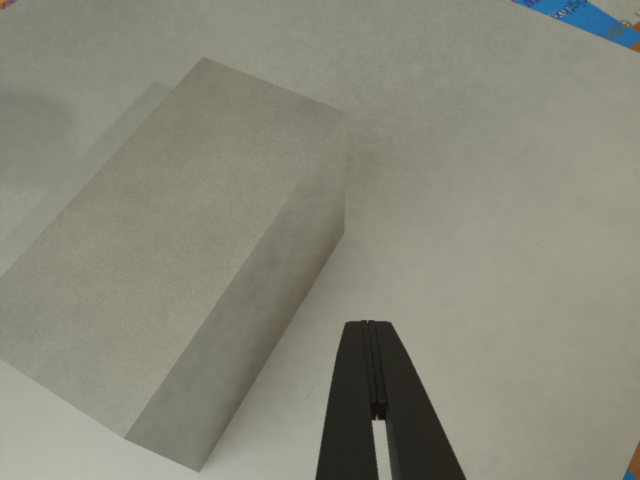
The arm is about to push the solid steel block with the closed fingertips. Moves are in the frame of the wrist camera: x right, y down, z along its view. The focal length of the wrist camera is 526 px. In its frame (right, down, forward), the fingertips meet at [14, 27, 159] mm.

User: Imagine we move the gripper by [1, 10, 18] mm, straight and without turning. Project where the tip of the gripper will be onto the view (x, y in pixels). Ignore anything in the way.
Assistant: [364, 349]

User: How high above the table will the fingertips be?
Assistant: 48 mm

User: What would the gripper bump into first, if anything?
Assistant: Nothing

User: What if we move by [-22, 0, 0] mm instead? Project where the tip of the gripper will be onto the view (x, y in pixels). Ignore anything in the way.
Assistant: [295, 328]

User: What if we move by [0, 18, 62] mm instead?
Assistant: [354, 345]
